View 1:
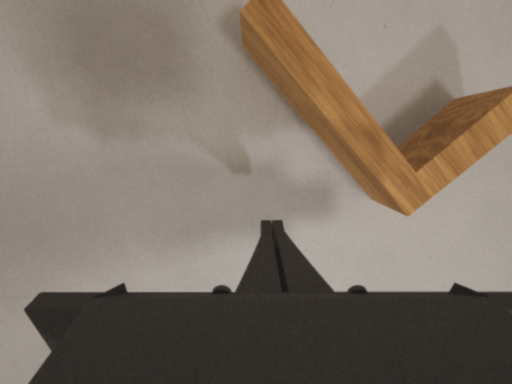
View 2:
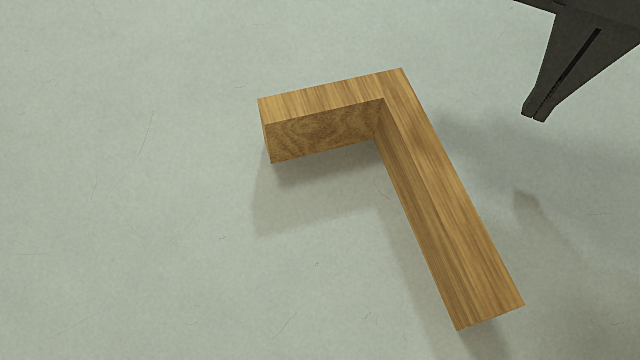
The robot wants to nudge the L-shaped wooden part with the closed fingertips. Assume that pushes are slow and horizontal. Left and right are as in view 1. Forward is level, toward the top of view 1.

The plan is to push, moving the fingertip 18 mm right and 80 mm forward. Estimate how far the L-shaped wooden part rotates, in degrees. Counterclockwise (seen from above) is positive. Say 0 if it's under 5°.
-19

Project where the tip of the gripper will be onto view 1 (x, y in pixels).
[317, 43]
